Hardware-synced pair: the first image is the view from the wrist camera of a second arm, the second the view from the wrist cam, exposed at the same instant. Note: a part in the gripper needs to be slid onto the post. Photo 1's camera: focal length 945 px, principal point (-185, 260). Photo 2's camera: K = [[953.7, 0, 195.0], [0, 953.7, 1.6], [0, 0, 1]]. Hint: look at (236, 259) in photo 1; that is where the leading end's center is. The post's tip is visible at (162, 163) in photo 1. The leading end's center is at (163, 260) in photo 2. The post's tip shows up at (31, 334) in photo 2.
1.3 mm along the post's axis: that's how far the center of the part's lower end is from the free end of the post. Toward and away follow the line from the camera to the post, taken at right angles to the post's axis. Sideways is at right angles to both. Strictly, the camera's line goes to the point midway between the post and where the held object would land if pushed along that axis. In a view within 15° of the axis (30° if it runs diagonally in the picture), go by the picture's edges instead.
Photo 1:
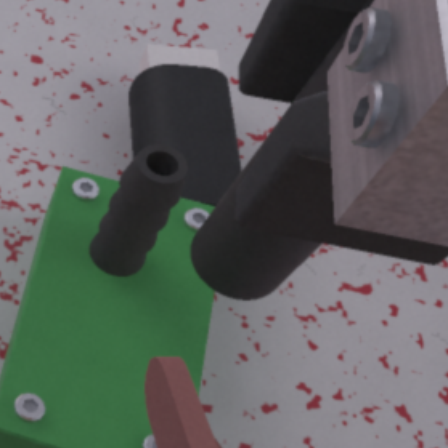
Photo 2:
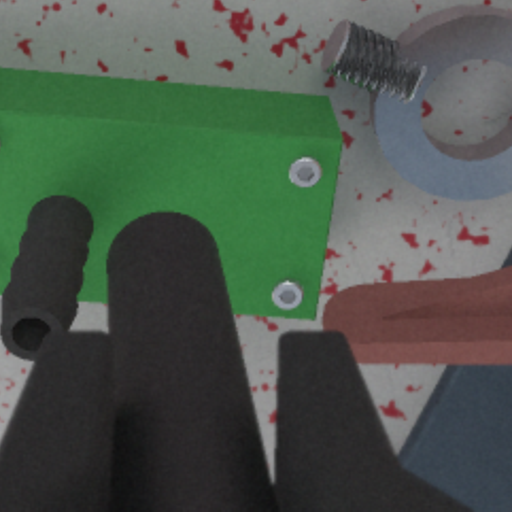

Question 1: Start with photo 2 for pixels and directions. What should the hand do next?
Tilt the part's tail end 6 degrees left, pivoting on its leading end. Shift the part 15.3 mm left and 14.9 mm farther from the camera. Then push it straight on.
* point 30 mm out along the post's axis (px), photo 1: (228, 32)
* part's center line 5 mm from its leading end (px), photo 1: (249, 244)
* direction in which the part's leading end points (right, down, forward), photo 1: [0.01, 0.45, 0.89]
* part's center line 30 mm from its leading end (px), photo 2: (183, 425)
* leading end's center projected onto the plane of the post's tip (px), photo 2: (163, 255)
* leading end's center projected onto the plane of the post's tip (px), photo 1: (233, 263)

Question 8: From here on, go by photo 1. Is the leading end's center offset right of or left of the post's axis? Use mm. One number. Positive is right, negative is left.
+17.5
